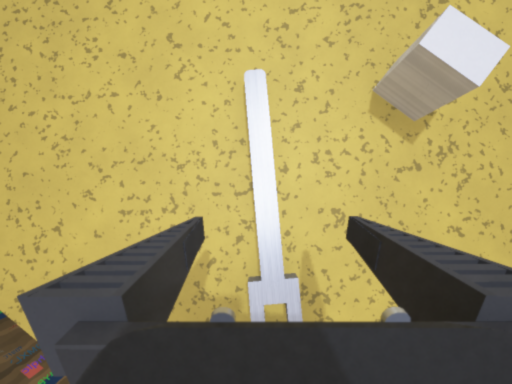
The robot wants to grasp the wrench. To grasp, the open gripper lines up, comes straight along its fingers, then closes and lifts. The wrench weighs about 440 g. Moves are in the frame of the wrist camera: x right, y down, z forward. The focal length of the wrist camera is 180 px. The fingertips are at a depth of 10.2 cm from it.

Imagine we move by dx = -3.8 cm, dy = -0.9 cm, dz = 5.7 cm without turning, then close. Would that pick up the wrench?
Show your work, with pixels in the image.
Open fingertips: (179, 205) and (271, 204)
Their height above the table: 0.7 cm
Way in: a finger hits the wrench at (272, 214).
Answer: No

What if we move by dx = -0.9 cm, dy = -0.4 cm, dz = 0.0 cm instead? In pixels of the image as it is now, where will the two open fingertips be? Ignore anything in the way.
(187, 221) and (330, 220)

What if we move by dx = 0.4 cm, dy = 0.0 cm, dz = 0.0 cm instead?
(211, 227) and (354, 227)

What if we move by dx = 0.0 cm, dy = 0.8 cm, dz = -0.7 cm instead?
(200, 246) and (352, 245)

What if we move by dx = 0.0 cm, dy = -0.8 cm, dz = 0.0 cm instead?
(204, 213) and (347, 212)

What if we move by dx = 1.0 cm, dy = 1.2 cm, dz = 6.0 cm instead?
(234, 228) and (324, 227)

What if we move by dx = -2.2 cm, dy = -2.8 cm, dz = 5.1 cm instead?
(196, 182) and (290, 182)

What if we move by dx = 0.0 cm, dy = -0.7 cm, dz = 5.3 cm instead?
(221, 208) and (316, 207)

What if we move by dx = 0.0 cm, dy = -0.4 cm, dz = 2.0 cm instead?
(212, 216) and (331, 215)
